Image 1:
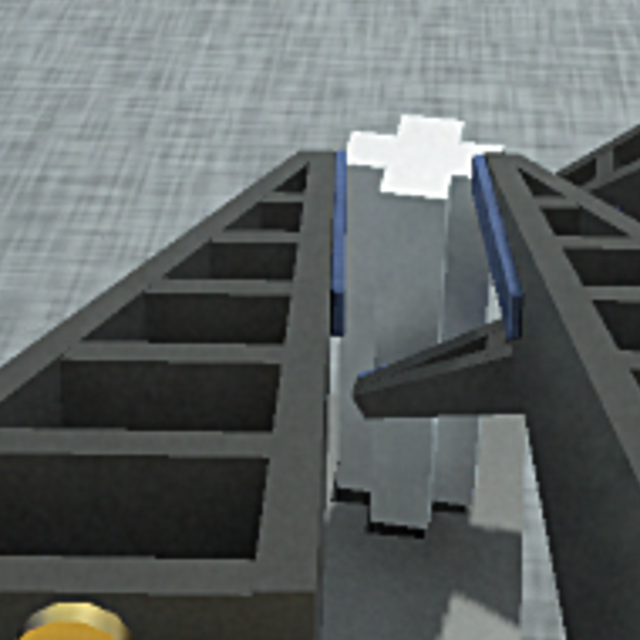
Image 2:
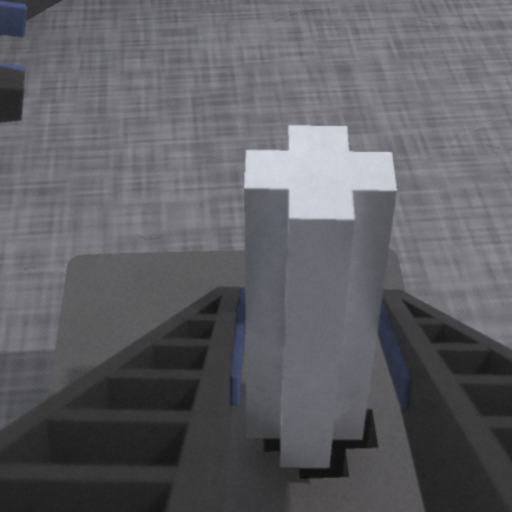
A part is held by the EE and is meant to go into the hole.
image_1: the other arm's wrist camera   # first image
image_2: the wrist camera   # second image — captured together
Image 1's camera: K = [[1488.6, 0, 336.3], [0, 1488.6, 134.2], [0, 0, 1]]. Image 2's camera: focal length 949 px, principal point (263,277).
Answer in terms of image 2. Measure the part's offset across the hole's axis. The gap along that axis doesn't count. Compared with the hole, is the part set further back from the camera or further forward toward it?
Further forward

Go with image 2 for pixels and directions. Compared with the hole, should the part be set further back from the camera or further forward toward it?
Further back

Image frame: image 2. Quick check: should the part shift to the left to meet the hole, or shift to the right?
It should shift to the right.

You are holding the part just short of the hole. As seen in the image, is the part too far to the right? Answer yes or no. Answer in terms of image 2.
No

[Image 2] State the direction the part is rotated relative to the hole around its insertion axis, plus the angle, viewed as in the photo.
clockwise, 4°

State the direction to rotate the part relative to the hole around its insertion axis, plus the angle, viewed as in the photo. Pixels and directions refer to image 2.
counterclockwise, 4°
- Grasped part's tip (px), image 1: (408,477)
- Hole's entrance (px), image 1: (400,487)
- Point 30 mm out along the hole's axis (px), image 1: (406,336)
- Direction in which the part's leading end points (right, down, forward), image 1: [-0.01, 0.87, 0.50]
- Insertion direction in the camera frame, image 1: [-0.01, 0.87, 0.50]
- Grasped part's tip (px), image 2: (303,419)
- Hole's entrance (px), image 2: (319,429)
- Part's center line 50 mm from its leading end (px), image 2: (317,212)
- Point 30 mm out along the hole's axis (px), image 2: (328,322)
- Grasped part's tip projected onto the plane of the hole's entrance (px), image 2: (302,436)
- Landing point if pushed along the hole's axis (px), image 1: (407,502)

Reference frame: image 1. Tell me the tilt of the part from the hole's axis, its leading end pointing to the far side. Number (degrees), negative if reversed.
0

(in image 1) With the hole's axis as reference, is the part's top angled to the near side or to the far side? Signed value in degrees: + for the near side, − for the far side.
0
